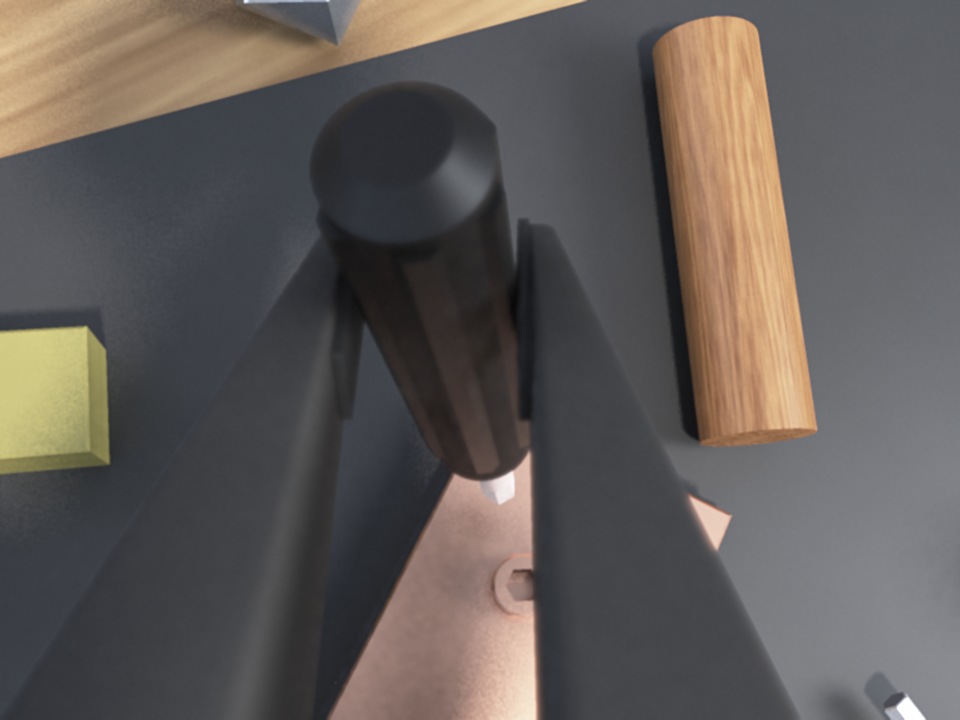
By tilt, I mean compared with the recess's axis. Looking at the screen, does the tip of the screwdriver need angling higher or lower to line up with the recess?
Higher
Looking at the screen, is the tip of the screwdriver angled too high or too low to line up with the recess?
Too low
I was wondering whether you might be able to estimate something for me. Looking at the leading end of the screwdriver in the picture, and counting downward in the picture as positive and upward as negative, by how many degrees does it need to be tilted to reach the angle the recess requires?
-5°
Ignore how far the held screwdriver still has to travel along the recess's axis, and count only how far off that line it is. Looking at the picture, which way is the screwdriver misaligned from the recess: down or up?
Up
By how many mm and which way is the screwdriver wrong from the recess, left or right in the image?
6 mm left
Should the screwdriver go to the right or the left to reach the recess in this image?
The right
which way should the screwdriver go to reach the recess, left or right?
right
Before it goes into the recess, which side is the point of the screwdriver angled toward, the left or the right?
It's angled toward the right.
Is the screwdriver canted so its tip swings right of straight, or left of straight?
Right
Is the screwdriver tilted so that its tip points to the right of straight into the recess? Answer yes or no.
yes
